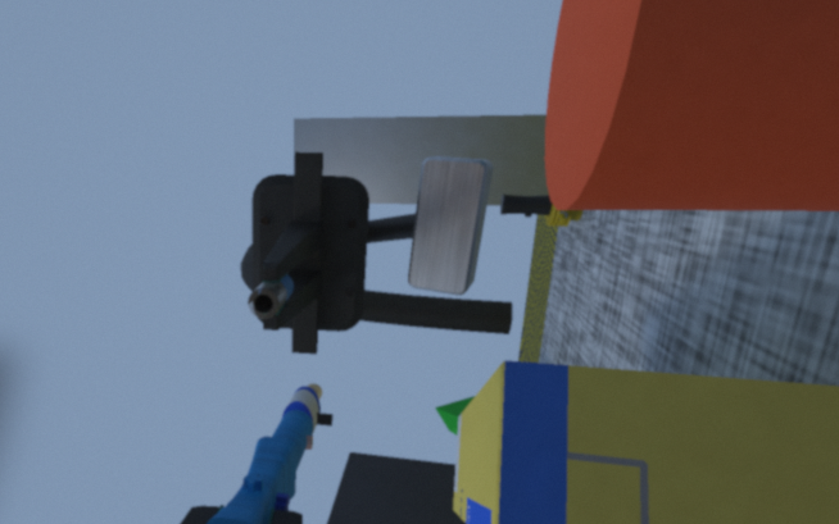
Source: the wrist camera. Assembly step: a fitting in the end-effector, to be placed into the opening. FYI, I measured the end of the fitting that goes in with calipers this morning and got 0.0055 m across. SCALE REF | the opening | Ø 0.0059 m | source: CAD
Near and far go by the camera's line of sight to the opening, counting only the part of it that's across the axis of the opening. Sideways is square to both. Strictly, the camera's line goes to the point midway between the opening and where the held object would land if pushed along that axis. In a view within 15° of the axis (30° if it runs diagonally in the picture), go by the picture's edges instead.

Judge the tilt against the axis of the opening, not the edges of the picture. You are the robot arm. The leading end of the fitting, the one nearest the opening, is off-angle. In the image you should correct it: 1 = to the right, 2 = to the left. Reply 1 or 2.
2
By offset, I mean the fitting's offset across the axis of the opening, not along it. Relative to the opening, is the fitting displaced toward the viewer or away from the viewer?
Away from the viewer
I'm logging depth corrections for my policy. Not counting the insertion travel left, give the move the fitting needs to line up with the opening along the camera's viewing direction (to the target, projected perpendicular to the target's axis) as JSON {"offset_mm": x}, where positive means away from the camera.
{"offset_mm": -17.8}
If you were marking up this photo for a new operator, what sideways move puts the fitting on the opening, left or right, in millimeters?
Left, 26.3 mm
